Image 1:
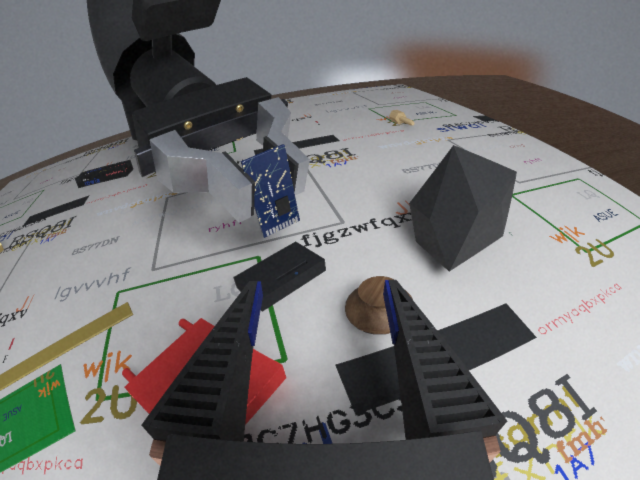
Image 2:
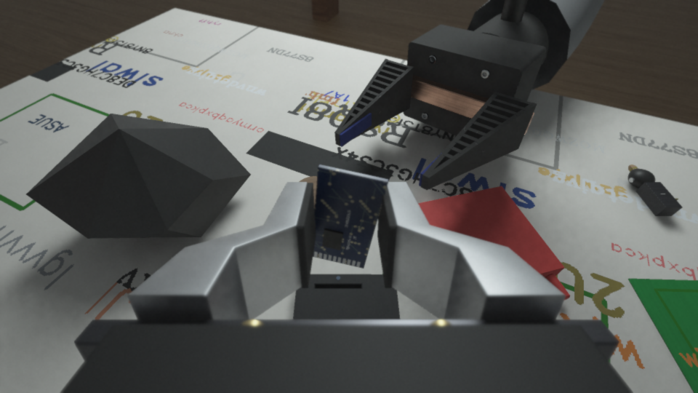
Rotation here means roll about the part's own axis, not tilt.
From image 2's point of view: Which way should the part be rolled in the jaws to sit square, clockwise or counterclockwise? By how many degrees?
11° counterclockwise

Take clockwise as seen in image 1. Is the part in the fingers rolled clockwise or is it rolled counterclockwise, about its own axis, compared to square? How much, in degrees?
11° clockwise

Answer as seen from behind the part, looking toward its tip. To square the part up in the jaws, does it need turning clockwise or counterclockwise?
counterclockwise
